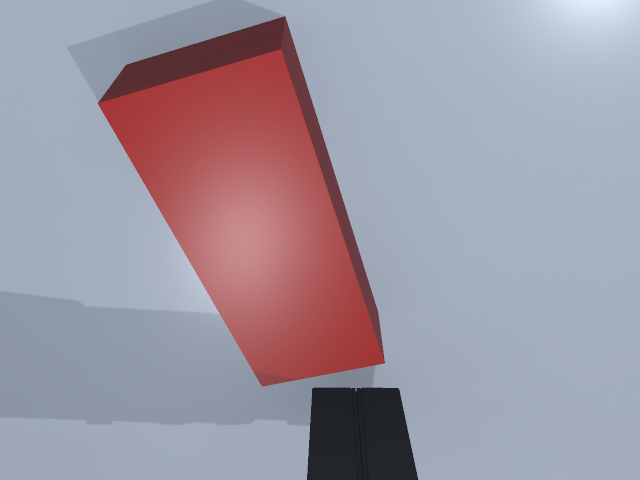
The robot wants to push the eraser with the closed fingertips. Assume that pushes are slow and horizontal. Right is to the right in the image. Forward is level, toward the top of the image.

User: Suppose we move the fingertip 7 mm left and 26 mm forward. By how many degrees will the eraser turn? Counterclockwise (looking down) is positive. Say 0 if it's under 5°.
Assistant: 0
